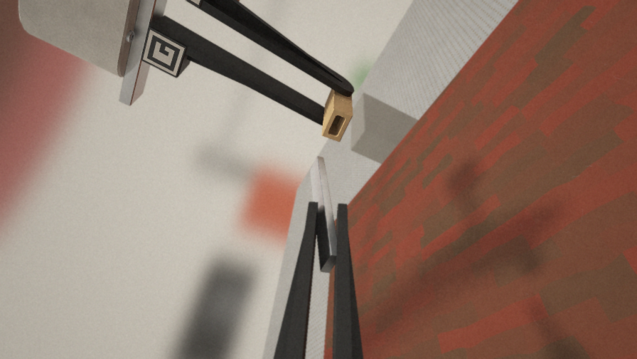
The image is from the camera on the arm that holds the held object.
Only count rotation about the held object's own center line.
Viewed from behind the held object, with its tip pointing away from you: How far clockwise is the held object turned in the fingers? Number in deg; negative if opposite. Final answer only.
20

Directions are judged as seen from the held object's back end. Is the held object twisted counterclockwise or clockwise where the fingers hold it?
clockwise

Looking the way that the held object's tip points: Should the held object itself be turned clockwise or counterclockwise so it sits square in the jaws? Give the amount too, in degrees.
counterclockwise, 20 deg
